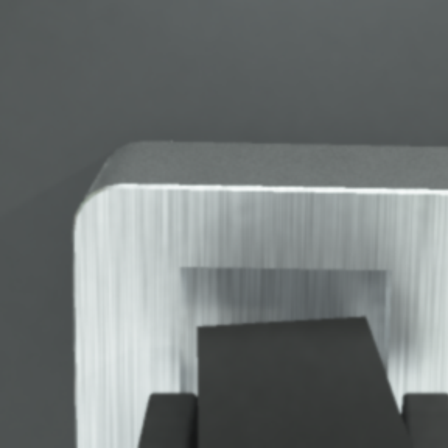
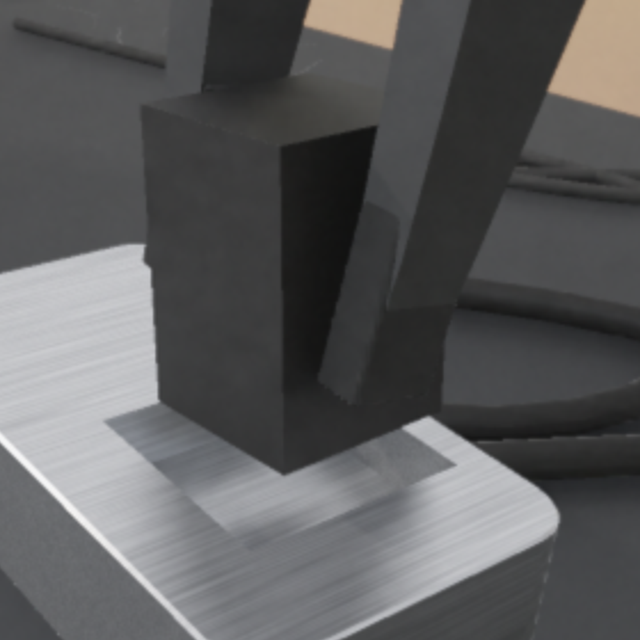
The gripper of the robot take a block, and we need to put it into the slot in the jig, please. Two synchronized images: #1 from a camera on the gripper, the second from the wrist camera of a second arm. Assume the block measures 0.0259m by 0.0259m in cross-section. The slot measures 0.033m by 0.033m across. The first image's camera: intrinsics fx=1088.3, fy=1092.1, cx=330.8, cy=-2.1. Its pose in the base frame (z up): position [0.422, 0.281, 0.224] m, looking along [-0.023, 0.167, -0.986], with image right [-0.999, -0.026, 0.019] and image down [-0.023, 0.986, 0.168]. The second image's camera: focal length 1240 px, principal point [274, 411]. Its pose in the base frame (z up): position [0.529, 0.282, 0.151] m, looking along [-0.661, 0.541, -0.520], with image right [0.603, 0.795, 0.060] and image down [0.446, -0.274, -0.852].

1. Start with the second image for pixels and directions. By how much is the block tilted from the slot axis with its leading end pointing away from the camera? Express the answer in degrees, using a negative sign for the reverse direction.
-4.5
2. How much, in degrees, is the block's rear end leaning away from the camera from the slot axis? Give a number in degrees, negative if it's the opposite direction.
4.5
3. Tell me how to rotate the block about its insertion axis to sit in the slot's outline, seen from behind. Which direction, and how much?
Clockwise, 1.5 degrees
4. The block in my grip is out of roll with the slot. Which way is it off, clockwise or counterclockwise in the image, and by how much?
Counterclockwise, by 1.5°.
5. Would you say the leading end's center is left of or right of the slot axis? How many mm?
Right, 2 mm
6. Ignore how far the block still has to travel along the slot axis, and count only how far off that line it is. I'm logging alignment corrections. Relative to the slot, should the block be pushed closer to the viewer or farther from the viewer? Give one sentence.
It should be pushed closer to the viewer.
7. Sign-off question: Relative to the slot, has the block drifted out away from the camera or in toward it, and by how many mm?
Out away from the camera, 2 mm
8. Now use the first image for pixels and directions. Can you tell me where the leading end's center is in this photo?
[282, 400]
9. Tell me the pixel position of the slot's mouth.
[284, 367]
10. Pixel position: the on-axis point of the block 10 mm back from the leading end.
[288, 435]
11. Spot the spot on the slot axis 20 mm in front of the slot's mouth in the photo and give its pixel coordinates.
[280, 439]
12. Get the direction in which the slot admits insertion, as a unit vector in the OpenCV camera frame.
[-0.02, -0.17, 0.99]
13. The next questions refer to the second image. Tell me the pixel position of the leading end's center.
[298, 406]
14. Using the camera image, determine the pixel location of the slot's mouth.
[277, 442]
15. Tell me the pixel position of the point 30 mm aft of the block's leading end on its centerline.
[297, 178]
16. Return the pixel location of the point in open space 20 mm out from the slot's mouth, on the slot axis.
[288, 304]
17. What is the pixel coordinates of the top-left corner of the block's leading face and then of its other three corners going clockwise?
[158, 401], [309, 349], [441, 411], [283, 476]
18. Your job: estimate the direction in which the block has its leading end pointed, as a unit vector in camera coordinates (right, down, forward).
[0.01, 0.89, 0.45]
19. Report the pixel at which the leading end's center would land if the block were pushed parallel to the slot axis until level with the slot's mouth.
[295, 436]
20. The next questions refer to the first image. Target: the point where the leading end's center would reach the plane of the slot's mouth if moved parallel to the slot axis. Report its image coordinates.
[283, 384]
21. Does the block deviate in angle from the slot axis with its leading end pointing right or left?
Left
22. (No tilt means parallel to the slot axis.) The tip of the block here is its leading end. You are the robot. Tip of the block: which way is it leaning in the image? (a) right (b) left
b
